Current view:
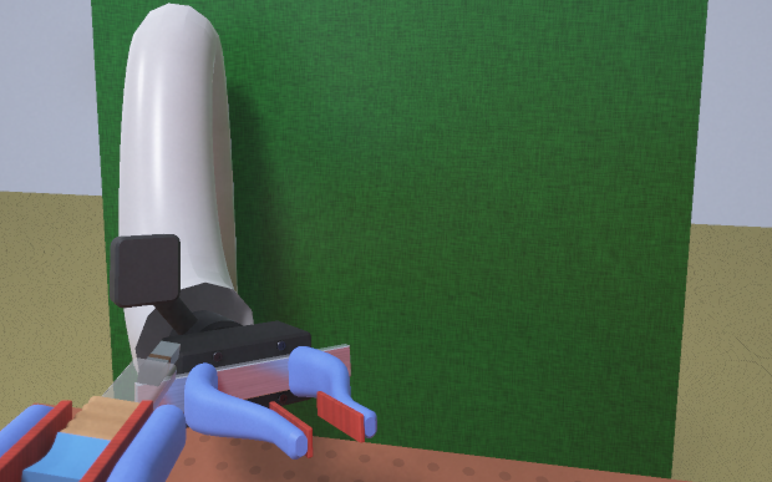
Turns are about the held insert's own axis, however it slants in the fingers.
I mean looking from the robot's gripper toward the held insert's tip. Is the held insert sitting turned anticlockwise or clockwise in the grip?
Clockwise
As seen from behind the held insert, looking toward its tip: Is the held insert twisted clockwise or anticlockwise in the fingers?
Clockwise
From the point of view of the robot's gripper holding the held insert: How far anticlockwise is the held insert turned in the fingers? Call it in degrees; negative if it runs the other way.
-10
